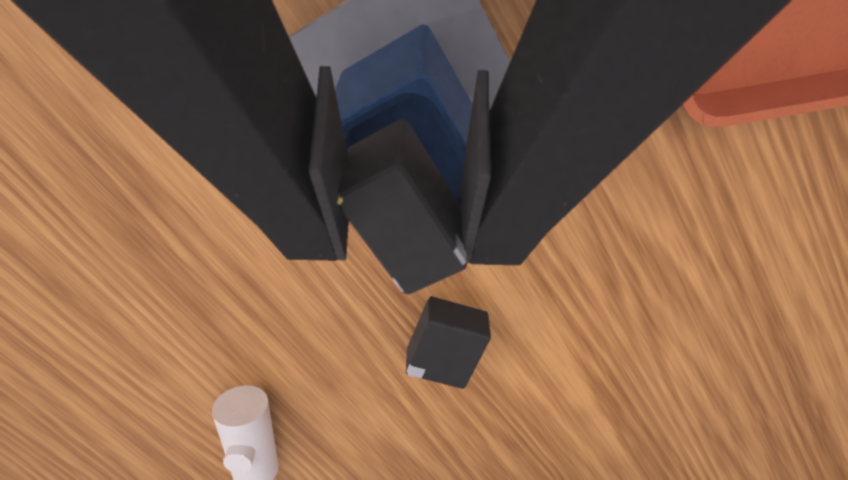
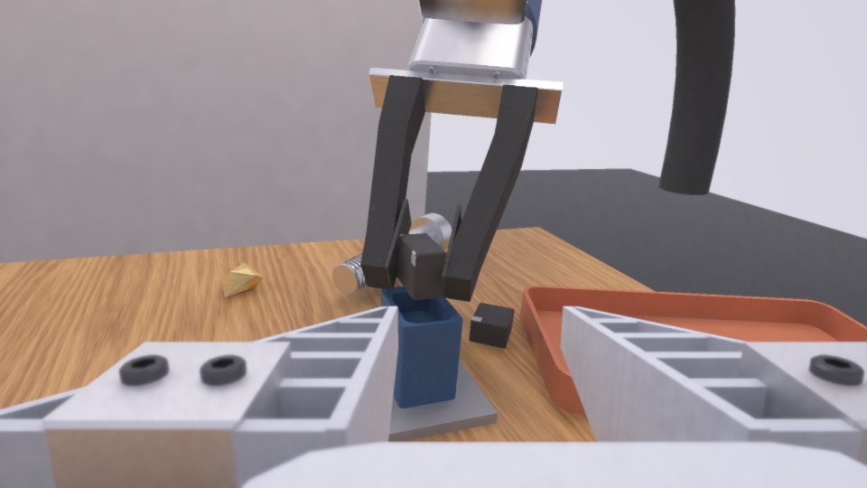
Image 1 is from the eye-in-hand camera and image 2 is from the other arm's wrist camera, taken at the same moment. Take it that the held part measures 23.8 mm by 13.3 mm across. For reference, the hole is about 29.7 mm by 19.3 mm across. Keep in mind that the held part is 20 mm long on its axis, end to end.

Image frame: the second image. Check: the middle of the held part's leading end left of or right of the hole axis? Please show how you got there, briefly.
Leading end at (419, 287), hole at (420, 302)
Gap along the axis ≈ 6.0 mm
Pushed straight in, it lands at (418, 300)
Its miss has a component of 2.1 px left
Scale that way ≈ 2.35 px/mm
Offset = 2.1 / 2.35 = 0.9 mm
So: left
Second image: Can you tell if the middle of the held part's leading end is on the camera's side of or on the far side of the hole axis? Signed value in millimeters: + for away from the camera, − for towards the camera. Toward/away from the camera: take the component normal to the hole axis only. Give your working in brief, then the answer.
The second image: leading end at (419, 287), hole at (420, 302)
The first image: leading end at (407, 180), hole at (414, 177)
Let g be the gap along the axis, d the offset away from the second image's camera, and s the offset to the right in the second image
s ≈ -0.9 mm
In the second image it looks 6.5 mm out along the axis: 0.89 g + 0.45 d = 6.5
In the first image it looks 0.8 mm out along the axis: 0.45 g - 0.87 d - 0.2 s = 0.8
Solving: g = 6.1 mm, d = 2.4 mm
So: 2.4
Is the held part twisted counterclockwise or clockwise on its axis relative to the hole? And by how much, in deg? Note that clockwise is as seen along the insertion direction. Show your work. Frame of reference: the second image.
Across its leading end, its midline runs from (405, 288) to (432, 285)
Matched to the hole, that would run from (405, 288) to (432, 285)
So it's rolled about 0°
So: 0°
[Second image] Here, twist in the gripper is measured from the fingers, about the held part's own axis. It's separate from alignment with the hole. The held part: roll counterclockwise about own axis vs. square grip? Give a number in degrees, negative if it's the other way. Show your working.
Across its leading end, its midline runs from (405, 288) to (432, 285)
Square in the fingers, that would run from (405, 285) to (433, 289)
So it's rolled about 31° counterclockwise
So: 31
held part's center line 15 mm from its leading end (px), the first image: (403, 220)
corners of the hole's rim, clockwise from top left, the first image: (335, 140), (418, 94), (489, 211), (411, 249)
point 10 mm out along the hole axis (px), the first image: (413, 200)
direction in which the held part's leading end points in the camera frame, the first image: [0.02, -0.54, 0.84]
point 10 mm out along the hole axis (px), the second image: (421, 281)
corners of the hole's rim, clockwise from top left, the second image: (388, 290), (429, 286), (454, 316), (409, 322)
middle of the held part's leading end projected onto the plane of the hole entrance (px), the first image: (408, 167)
